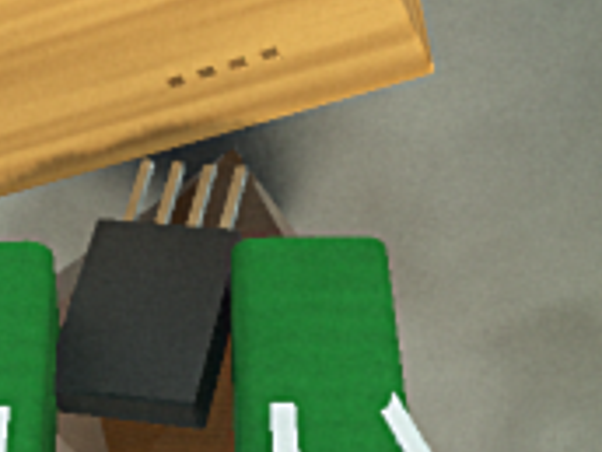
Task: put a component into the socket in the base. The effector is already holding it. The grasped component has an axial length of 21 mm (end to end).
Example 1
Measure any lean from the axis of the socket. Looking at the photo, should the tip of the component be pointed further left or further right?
It should be pointed further left.
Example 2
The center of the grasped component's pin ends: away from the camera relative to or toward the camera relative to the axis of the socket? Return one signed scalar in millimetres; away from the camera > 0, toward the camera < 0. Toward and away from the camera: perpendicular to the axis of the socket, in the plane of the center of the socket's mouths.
5.8
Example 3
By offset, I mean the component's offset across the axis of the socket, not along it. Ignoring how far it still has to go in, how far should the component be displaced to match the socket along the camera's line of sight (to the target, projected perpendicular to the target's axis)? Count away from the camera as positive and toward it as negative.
-5.8 mm
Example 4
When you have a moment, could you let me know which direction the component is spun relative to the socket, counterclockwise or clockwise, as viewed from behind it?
Clockwise
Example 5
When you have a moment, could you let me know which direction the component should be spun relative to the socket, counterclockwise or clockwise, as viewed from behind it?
Counterclockwise
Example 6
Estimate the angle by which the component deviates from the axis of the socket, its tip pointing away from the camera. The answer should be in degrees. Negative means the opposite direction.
-0.7
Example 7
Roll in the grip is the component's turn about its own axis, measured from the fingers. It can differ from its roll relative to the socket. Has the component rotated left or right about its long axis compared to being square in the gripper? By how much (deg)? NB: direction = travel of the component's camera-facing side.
Left, 13.1°
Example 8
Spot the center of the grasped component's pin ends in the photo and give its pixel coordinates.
[194, 166]
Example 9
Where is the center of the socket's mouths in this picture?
[222, 69]
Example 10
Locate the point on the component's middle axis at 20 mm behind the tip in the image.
[126, 397]
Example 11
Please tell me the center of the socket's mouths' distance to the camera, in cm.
13.1 cm
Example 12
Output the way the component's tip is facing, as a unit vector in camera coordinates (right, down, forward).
[0.25, -0.75, 0.61]
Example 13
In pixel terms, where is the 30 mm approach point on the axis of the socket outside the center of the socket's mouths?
[256, 430]
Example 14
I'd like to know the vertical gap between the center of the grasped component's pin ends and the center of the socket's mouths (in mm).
4.6 mm
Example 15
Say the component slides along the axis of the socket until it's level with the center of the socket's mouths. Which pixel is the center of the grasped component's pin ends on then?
[191, 118]
